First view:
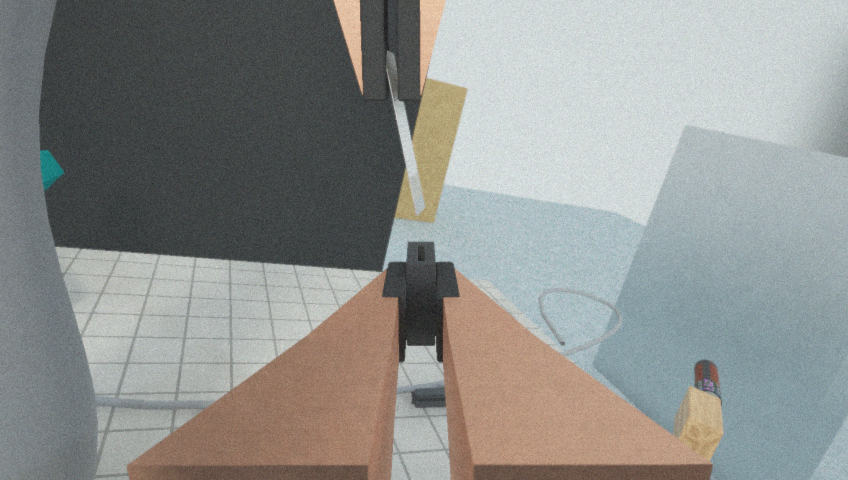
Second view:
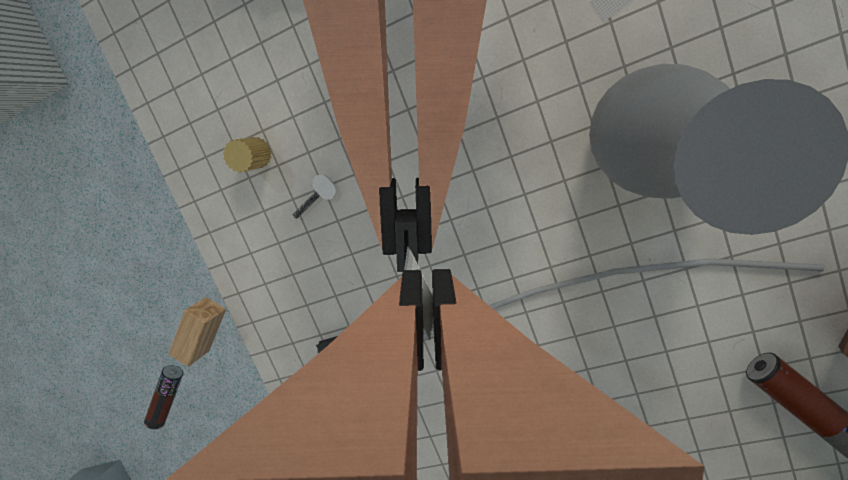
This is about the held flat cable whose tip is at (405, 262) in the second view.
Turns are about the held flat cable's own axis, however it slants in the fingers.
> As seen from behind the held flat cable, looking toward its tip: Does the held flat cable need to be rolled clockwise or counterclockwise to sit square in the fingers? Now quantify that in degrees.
10 deg counterclockwise

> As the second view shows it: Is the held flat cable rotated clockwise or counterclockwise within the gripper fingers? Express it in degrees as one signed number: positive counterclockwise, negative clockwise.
-10

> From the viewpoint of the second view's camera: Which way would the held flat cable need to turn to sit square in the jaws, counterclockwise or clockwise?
Counterclockwise

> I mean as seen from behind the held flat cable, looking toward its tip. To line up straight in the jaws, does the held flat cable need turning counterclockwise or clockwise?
Counterclockwise
